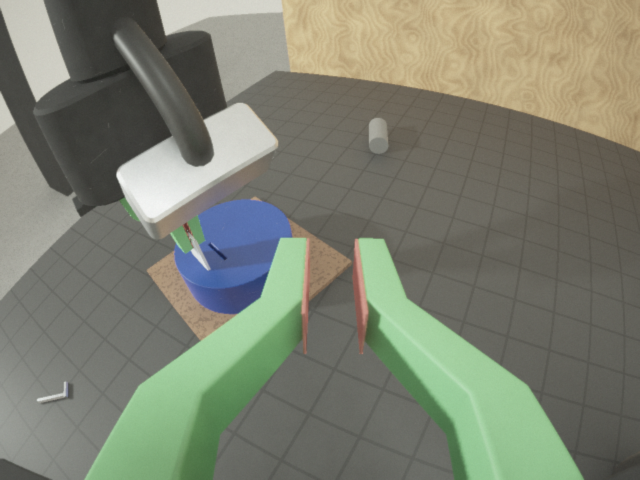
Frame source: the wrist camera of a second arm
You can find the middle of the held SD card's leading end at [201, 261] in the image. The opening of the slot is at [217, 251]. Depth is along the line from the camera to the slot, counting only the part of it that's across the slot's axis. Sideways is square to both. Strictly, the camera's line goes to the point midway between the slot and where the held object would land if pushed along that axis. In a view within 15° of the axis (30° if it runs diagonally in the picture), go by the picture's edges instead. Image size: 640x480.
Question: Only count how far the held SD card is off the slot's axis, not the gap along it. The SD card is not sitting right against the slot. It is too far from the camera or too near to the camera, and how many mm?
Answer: Too near to the camera, by 3.6 mm.
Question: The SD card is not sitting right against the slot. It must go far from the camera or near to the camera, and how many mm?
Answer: Far from the camera, by 3.6 mm.
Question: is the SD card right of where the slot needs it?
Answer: no
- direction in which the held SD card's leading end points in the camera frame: [0.09, 0.68, 0.73]
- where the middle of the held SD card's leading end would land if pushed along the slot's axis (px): [201, 261]
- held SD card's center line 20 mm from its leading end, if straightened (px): [193, 243]
